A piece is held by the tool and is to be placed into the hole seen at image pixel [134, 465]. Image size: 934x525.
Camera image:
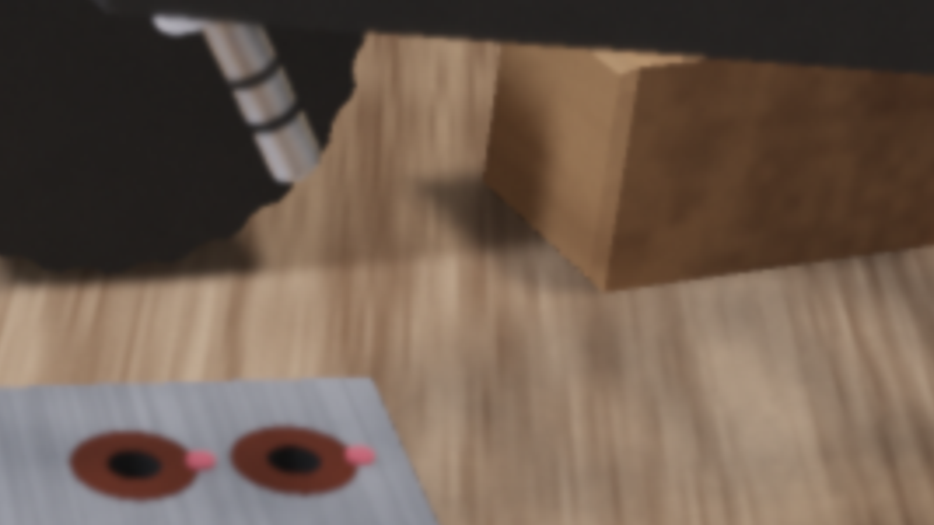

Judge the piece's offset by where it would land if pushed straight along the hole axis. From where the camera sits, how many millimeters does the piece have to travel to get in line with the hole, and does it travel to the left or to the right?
9.6 mm, to the left

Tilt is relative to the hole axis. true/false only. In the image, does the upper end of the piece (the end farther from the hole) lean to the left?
true

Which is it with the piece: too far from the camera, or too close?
Too far from the camera, 4.5 mm.

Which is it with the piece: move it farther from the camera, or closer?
Move it closer to the camera, 4.5 mm.

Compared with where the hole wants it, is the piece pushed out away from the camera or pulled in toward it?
Pushed out
